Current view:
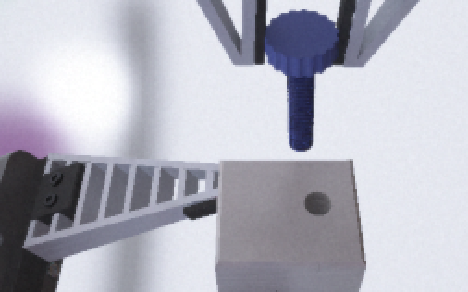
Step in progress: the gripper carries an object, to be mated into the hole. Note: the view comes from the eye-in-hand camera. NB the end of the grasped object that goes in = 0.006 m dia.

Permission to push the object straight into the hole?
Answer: No. Swing the object's rear end 3° right, pivoting on its leading end. Move the object 5.3 mm right and 12.0 mm to the near side. Then push it straight in.
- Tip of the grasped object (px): x=300, y=142
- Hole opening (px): x=317, y=203
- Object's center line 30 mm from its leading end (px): x=301, y=48
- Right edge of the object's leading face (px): x=313, y=143
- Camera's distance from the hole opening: 14.0 cm
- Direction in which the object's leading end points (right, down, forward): [0.06, 0.68, 0.73]
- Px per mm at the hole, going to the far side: 3.8
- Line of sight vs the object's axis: 38°
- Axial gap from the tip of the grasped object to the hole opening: 6.4 mm
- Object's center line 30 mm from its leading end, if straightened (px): x=307, y=52
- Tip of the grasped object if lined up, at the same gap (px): x=319, y=188
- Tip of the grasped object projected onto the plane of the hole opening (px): x=299, y=158
